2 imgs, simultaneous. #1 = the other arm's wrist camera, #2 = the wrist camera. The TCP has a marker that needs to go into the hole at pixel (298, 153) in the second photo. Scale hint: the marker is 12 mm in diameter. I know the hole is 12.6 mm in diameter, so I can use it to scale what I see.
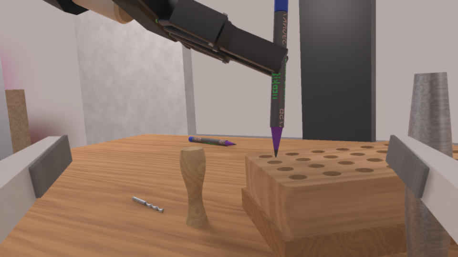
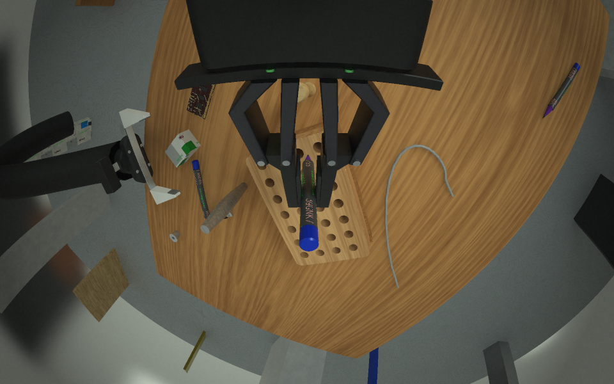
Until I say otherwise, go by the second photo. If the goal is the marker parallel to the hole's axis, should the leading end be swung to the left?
No
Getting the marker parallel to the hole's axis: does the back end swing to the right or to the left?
Left
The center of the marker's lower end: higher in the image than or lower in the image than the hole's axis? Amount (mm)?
0.4 mm lower
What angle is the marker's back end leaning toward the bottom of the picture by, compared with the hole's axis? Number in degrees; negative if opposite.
4
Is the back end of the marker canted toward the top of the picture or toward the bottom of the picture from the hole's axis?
Down
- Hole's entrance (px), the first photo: [274, 162]
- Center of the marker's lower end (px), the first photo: [275, 157]
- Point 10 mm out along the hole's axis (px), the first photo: [274, 150]
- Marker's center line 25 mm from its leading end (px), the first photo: [276, 127]
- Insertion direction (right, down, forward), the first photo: [0.05, 0.99, 0.12]
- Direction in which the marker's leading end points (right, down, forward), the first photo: [-0.04, 1.00, -0.06]
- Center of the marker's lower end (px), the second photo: [308, 155]
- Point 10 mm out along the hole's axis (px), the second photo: [296, 156]
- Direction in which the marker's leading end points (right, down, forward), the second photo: [0.00, -0.54, 0.84]
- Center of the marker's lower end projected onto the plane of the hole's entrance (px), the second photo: [308, 154]
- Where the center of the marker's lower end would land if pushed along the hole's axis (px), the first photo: [275, 159]
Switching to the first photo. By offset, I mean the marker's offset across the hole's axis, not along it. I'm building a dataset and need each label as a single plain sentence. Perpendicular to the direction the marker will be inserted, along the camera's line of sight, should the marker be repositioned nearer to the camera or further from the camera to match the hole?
It should be repositioned nearer to the camera.
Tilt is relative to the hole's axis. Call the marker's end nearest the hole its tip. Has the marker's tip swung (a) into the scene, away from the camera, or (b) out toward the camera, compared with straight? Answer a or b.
b
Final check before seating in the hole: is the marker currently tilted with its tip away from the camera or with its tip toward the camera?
It is tilted with its tip 11° toward the camera.
